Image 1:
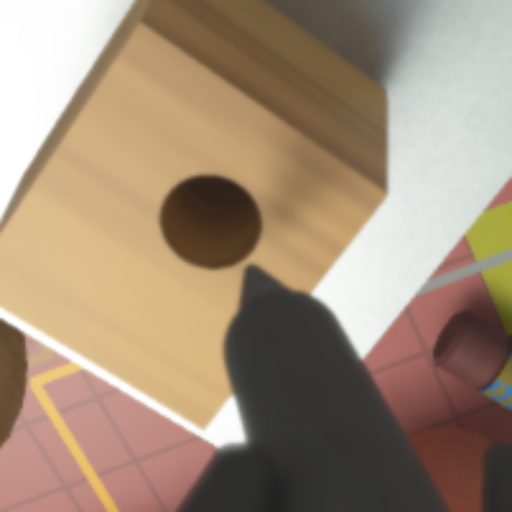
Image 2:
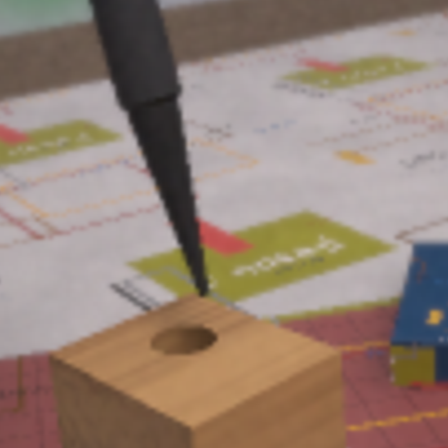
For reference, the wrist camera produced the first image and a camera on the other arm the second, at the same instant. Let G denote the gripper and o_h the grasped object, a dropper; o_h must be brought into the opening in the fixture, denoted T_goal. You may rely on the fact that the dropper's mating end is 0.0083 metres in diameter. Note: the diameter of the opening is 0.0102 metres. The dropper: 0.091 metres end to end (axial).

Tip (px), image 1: [252, 271]
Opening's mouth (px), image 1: [210, 222]
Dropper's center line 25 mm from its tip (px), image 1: [277, 332]
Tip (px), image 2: [204, 295]
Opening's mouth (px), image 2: [183, 339]
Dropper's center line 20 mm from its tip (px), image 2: [170, 169]
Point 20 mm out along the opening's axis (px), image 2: [171, 215]
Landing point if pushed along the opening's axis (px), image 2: [207, 327]
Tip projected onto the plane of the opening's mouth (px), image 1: [255, 248]
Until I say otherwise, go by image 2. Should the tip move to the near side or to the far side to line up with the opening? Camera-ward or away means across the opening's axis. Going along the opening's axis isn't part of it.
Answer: Near side
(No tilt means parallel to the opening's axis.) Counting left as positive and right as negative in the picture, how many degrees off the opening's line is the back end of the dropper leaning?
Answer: 10°
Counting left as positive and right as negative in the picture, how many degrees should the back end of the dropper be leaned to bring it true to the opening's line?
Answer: -10°
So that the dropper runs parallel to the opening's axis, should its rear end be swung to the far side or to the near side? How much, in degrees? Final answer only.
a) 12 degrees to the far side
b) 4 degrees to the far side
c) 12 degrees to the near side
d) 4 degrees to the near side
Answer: c
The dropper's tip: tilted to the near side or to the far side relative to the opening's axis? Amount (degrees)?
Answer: 12 degrees to the near side
